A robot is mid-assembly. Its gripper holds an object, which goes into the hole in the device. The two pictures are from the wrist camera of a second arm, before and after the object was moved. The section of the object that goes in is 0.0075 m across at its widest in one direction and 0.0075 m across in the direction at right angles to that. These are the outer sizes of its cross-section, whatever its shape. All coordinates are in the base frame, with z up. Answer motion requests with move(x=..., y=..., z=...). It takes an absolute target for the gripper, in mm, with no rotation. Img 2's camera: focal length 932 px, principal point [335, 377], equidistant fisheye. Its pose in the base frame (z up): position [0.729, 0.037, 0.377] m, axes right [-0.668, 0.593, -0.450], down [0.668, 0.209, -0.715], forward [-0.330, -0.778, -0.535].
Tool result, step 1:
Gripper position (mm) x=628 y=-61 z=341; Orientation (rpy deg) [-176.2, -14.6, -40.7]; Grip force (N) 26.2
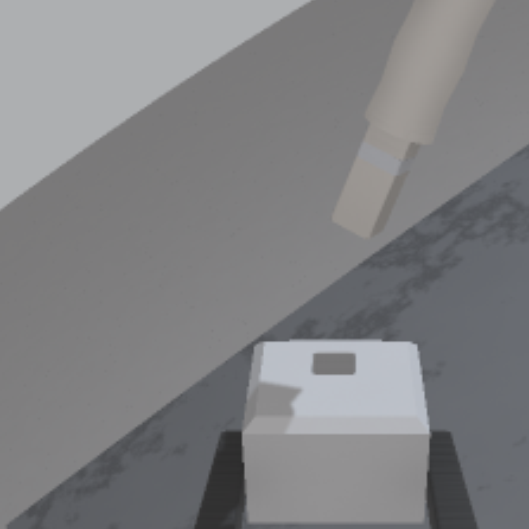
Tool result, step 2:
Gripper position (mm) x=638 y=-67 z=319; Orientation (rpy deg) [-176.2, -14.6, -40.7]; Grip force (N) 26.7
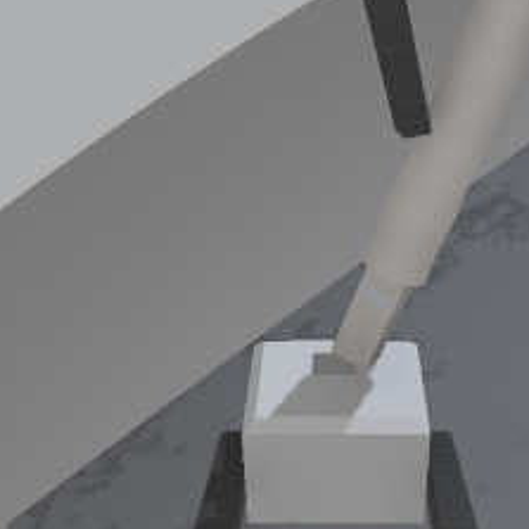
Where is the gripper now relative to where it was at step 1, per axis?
x=10 y=-6 z=-22
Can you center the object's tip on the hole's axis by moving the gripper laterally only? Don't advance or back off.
move(x=640, y=-70, z=321)
